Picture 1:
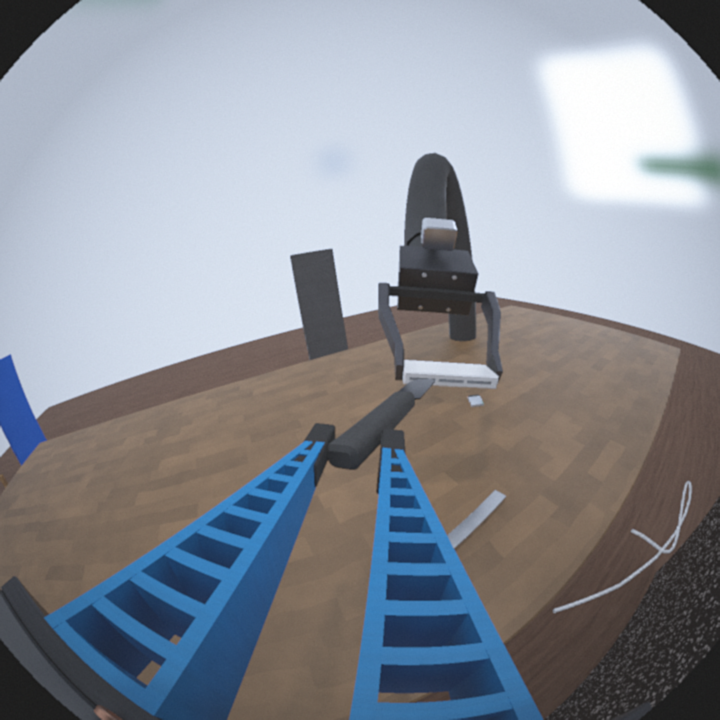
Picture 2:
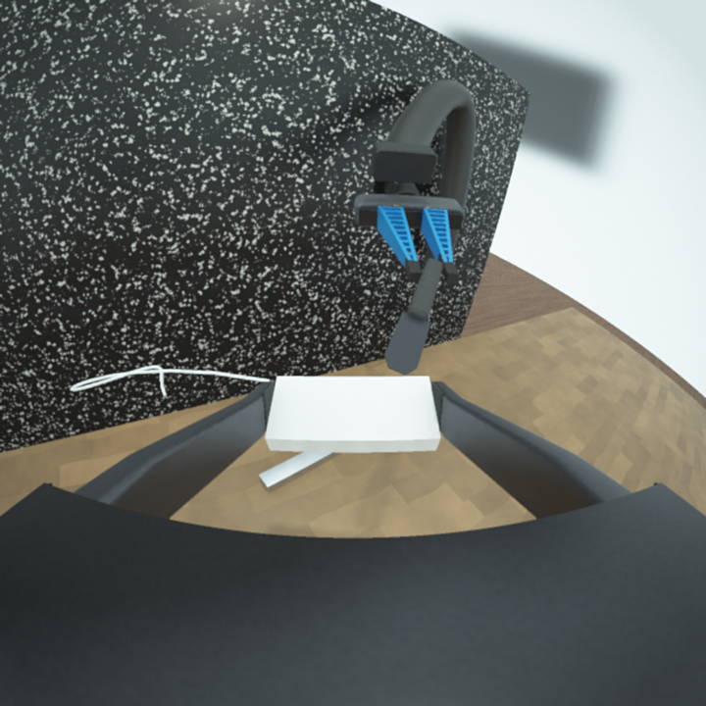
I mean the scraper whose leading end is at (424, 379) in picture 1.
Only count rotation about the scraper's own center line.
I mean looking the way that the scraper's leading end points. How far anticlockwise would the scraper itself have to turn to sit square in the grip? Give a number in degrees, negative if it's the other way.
-11.8

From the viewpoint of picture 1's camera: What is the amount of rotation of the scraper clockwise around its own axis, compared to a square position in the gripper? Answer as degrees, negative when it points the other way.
-11.8

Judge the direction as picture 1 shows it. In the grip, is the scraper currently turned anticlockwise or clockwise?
Anticlockwise

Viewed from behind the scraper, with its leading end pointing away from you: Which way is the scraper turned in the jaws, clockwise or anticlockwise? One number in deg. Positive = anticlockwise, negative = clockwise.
11.8
